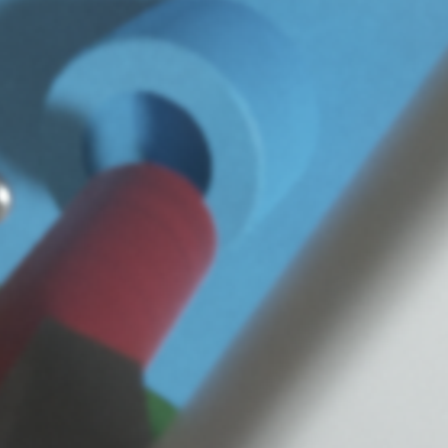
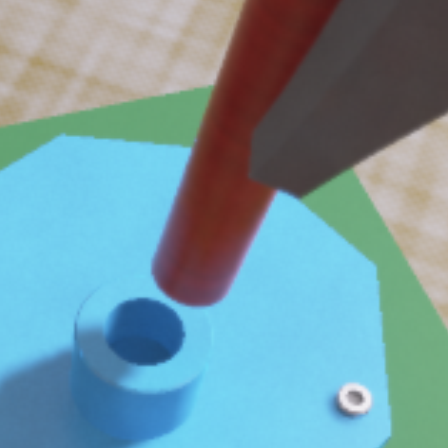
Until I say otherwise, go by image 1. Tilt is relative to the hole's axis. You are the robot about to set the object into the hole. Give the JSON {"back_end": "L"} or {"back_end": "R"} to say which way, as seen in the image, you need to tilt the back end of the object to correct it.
{"back_end": "L"}
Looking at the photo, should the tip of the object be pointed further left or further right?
It should be pointed further right.
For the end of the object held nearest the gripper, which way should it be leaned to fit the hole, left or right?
left
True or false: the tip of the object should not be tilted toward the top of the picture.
True
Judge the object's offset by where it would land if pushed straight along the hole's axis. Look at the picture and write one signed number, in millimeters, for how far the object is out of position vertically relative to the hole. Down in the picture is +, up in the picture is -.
+1.0 mm
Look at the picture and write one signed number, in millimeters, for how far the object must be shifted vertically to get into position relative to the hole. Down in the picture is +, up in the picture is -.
-1.0 mm
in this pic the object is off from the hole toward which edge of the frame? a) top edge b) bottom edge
b
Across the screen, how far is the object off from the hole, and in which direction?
5.5 mm to the right
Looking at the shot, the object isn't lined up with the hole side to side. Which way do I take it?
Left
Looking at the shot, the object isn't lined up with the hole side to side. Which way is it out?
Right
